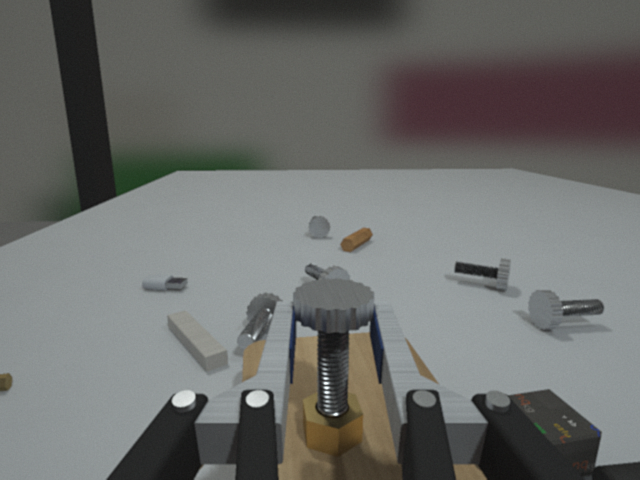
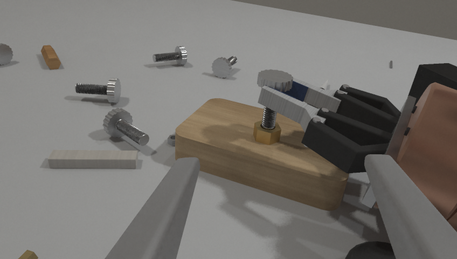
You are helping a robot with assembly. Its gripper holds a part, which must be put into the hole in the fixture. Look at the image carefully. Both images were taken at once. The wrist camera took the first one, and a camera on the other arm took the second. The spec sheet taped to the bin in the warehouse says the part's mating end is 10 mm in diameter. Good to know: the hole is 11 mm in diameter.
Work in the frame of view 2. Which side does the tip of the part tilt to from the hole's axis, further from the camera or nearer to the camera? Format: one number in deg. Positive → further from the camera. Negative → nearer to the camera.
0
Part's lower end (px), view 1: (332, 406)
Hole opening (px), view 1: (332, 406)
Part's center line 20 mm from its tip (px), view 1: (333, 350)
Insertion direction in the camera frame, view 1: [0.00, 0.96, 0.26]
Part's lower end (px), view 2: (268, 125)
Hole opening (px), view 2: (267, 126)
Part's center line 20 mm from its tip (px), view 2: (271, 101)
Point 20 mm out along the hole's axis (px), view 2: (271, 101)
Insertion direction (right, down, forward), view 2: [-0.08, 0.86, 0.50]
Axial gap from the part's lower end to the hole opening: 0 mm
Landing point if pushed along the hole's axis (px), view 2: (268, 126)
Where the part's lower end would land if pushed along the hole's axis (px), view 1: (332, 406)
